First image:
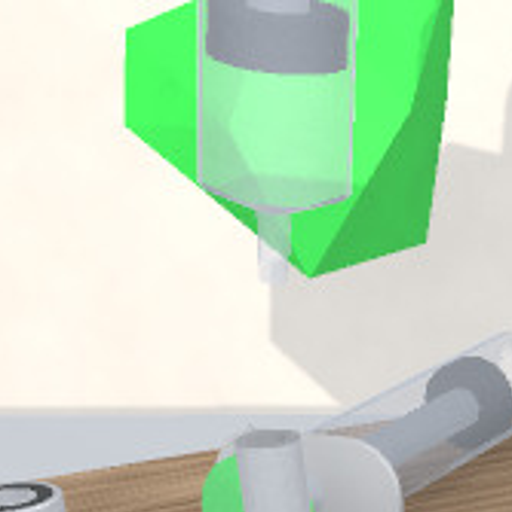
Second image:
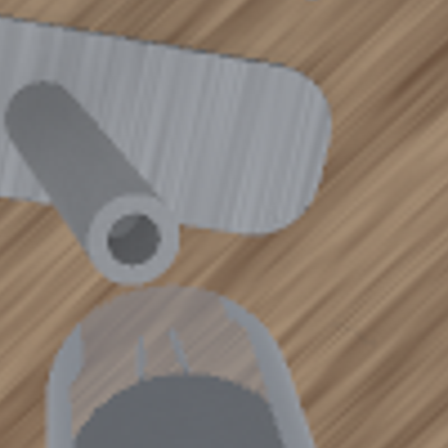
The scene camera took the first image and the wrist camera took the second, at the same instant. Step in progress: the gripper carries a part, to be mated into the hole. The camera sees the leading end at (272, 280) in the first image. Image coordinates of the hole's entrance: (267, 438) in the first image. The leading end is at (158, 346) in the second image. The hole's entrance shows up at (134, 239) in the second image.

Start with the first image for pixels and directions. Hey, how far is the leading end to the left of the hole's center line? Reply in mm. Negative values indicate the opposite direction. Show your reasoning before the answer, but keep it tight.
Leading end at (272, 280), hole at (267, 438)
Gap along the axis ≈ 20.2 mm
Pushed straight in, it lands at (294, 433)
Its miss has a component of 27.2 px to the right
Scale that way ≈ 7.72 px/mm
Offset = 27.2 / 7.72 = 3.5 mm
=> -3.5
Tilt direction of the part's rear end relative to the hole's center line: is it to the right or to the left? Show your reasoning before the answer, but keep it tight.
Leading end at (272, 280)
20 mm back along its center line: (276, 120)
If it were straight, that would be at (250, 118)
The difference has a component of 25.0 px to the right
At about 8.22 px/mm, that's 25.0 / 8.22 = 3.0 mm
Its rear end leans asin(3.0 / 20) = 9° that way, so its leading end points to the left
=> right
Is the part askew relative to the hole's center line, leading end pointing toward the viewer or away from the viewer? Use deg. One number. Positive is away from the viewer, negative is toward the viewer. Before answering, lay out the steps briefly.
If it were straight, the part would be seen about 77° from end-on
It's seen about 74° from end-on
Its rear end leans 77 - 74 = 3° toward the viewer, so its leading end points away from the viewer
=> 3
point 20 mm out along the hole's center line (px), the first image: (245, 286)
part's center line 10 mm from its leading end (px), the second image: (167, 392)
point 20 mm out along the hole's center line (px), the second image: (188, 310)
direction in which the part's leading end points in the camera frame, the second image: [0.00, -0.23, 0.97]
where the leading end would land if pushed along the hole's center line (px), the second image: (107, 270)
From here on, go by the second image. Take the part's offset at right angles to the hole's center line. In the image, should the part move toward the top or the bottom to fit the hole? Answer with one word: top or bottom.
top
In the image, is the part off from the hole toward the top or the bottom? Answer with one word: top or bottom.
bottom
